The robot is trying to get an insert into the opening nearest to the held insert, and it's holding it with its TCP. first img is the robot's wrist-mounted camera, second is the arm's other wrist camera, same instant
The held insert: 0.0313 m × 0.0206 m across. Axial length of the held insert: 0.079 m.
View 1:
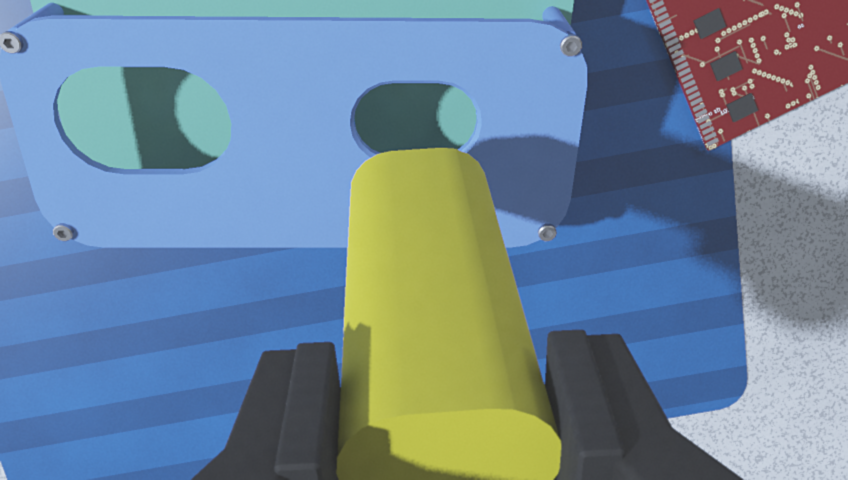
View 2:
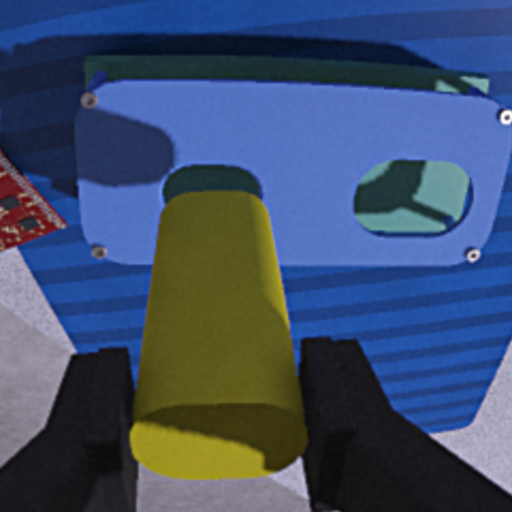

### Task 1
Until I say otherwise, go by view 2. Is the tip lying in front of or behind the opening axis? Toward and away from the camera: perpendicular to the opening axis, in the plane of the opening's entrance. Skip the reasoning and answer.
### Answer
in front

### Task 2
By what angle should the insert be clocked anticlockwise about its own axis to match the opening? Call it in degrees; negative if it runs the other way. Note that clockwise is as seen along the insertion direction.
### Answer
-4

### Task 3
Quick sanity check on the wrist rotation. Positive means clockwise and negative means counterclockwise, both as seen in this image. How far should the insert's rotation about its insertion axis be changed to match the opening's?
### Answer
4°

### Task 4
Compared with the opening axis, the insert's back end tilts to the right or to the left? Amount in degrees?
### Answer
left, 2 deg
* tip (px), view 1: [418, 190]
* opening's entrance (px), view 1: [415, 123]
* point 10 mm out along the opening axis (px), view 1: [416, 140]
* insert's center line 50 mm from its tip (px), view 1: [434, 329]
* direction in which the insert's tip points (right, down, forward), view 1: [-0.05, -0.52, 0.85]
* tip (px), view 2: [214, 224]
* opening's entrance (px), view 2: [211, 195]
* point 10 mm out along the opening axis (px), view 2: [212, 210]
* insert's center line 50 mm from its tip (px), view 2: [216, 338]
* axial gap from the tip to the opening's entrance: 27.3 mm
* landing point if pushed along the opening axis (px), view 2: [211, 183]
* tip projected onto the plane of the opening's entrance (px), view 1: [415, 139]
